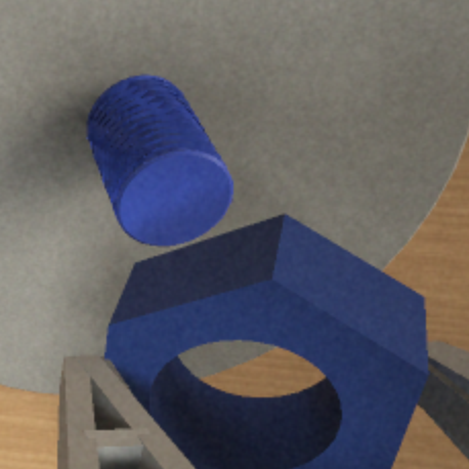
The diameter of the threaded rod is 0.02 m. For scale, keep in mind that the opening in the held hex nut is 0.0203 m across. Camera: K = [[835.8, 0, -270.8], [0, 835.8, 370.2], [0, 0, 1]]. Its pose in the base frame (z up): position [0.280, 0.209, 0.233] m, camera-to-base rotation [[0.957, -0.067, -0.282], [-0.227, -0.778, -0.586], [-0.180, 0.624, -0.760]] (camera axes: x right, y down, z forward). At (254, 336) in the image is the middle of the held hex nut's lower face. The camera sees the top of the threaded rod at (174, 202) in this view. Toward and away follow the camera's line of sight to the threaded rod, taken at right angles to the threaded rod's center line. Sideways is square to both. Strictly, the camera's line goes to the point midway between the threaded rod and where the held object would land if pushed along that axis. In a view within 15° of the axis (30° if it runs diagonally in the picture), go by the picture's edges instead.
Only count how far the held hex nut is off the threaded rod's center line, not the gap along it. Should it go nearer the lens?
No
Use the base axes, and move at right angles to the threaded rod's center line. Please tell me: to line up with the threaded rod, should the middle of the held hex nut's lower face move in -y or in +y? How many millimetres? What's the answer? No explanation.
-y, 4 mm
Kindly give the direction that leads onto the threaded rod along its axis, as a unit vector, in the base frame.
[0.00, 0.00, -1.00]
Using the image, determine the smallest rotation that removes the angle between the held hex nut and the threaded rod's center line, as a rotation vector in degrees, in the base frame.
[4, 20, 0]
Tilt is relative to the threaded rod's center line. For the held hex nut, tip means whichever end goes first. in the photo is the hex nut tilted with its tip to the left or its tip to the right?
right
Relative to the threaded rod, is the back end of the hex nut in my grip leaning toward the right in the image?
No
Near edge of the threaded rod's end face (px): (154, 162)
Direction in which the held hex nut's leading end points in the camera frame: [0.52, -0.56, 0.65]
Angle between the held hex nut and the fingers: 30°
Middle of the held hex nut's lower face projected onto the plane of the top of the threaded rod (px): (177, 182)
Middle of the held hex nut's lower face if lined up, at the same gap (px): (248, 359)
